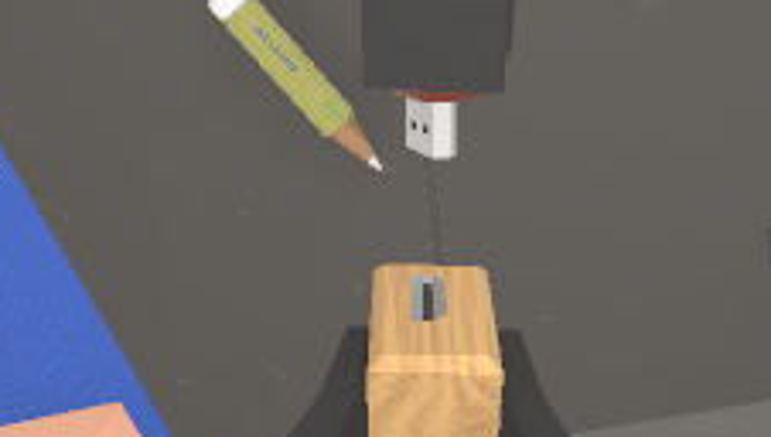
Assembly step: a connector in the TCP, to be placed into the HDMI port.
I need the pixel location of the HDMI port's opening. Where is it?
(428, 296)
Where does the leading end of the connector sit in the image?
(432, 152)
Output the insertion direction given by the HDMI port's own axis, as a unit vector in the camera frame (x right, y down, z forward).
[0.01, 0.88, 0.48]
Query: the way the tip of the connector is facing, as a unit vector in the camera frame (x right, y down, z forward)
[0.01, 0.96, 0.30]
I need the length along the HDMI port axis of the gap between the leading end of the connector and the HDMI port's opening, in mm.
15 mm
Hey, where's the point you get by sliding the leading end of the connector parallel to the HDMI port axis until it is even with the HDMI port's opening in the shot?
(430, 234)
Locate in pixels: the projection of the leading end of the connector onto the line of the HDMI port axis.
(430, 206)
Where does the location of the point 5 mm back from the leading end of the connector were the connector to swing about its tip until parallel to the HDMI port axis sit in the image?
(433, 123)
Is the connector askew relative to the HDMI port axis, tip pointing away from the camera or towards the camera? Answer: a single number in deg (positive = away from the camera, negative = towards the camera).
-11
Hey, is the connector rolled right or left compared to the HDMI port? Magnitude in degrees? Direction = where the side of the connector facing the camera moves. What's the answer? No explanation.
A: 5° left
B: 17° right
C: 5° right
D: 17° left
B
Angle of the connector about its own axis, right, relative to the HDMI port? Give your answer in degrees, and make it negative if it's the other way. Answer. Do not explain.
17
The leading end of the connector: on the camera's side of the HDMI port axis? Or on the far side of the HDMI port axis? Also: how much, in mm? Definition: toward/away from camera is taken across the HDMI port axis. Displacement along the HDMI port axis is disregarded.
Far side, 23 mm
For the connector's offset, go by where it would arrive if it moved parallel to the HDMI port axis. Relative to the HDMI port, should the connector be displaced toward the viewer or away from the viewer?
Toward the viewer
